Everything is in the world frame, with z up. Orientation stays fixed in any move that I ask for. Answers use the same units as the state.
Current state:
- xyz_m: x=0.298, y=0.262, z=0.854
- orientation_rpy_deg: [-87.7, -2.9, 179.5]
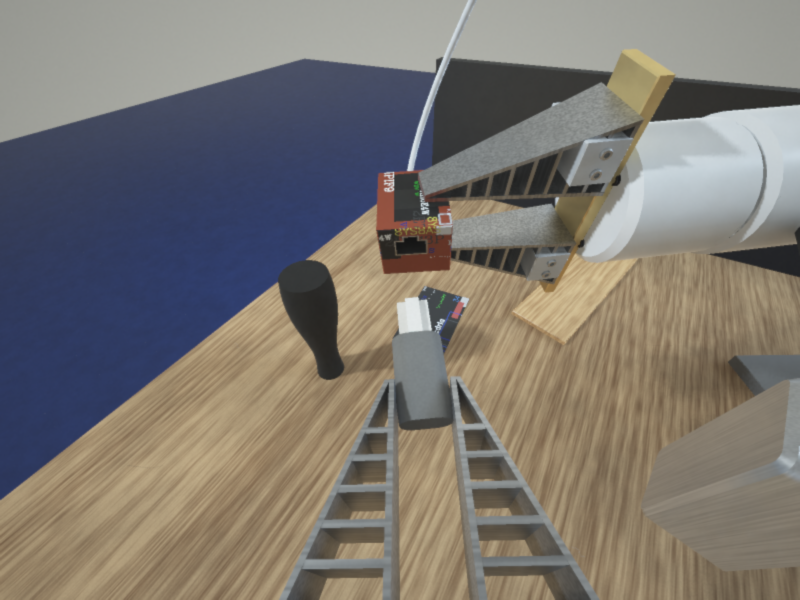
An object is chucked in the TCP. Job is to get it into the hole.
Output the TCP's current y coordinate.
0.262

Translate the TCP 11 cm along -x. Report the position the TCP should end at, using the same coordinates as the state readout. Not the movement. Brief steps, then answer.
Now at x=0.298, y=0.262, z=0.854
Move by x=-0.110, y=0.000, z=0.000
x: 0.298 - 0.110 = 0.188
y: 0.262 + 0.000 = 0.262
z: 0.854 + 0.000 = 0.854
Answer: x=0.188, y=0.262, z=0.854
